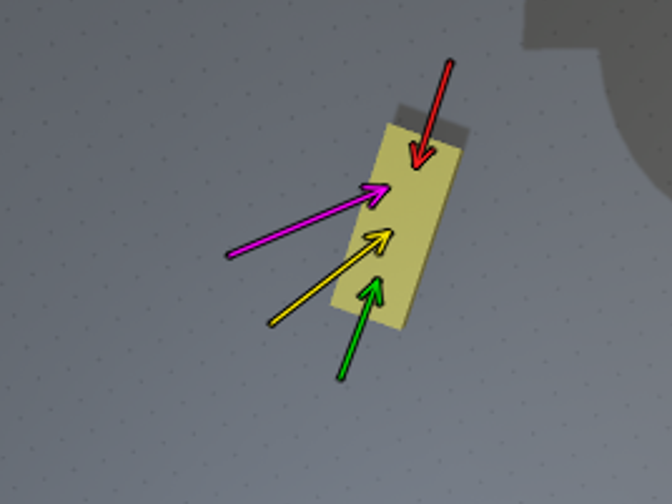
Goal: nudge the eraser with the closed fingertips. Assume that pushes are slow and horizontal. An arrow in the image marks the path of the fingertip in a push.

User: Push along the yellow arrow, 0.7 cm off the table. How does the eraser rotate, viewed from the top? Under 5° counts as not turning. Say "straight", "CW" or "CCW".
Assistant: CCW
